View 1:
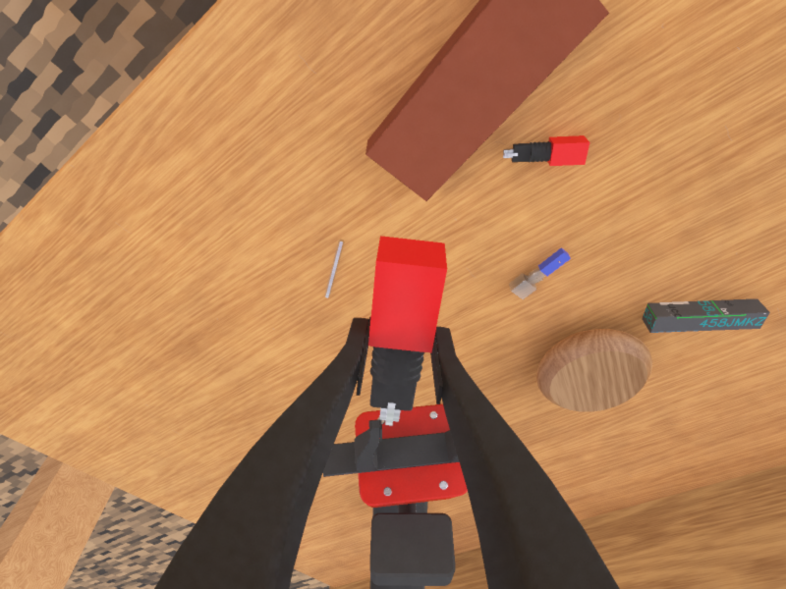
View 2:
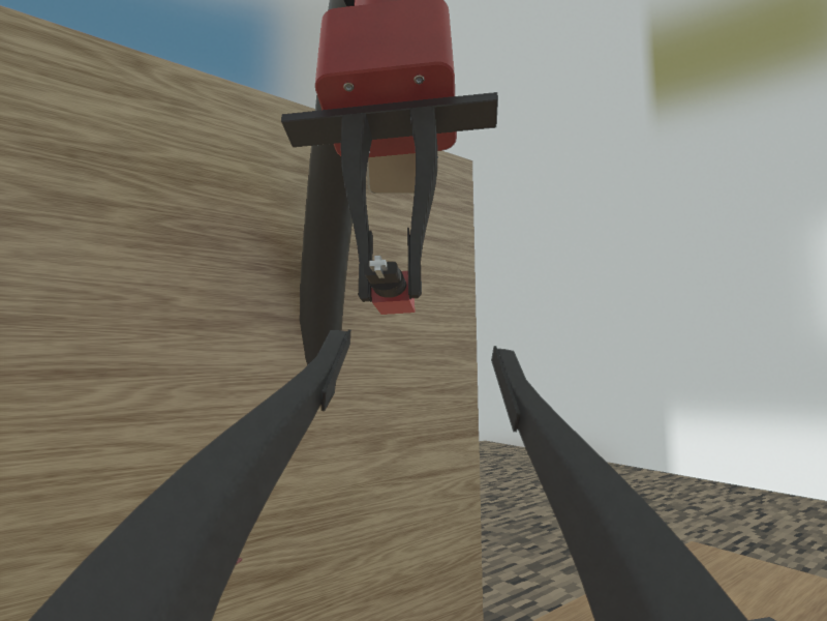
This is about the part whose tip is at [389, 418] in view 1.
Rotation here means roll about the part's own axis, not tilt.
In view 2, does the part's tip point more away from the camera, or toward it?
toward
